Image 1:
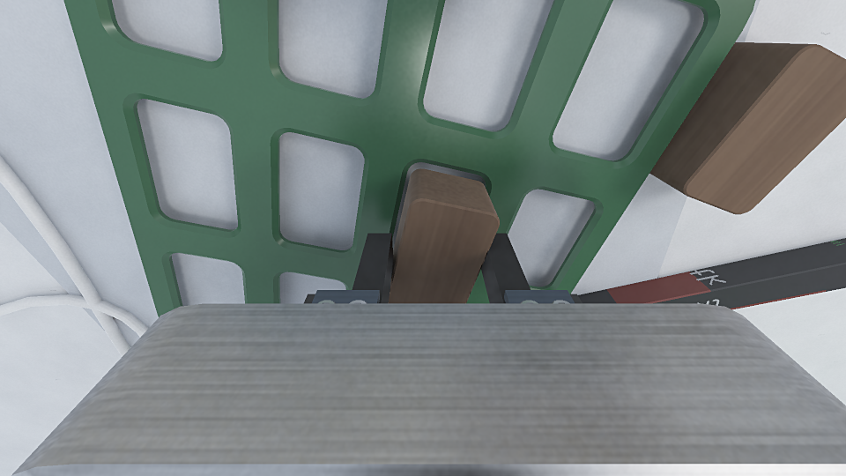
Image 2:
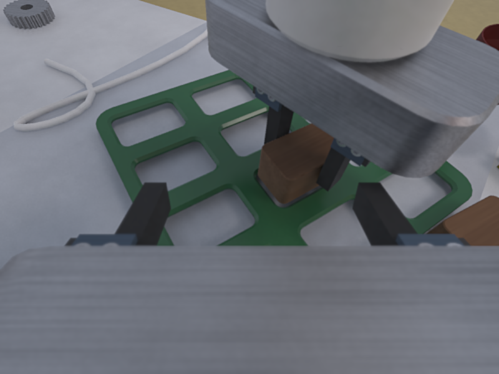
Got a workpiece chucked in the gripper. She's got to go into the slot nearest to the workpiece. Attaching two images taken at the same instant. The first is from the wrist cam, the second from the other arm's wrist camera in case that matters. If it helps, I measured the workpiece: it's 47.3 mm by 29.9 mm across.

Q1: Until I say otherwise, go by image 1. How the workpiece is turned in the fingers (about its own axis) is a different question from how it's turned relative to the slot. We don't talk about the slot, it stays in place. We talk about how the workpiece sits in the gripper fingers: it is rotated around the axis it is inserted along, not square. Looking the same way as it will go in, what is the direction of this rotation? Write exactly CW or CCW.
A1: CW

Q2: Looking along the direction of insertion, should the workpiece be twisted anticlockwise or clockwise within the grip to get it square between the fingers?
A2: anticlockwise

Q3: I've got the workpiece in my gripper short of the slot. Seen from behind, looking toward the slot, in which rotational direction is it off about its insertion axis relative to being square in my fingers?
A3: Clockwise
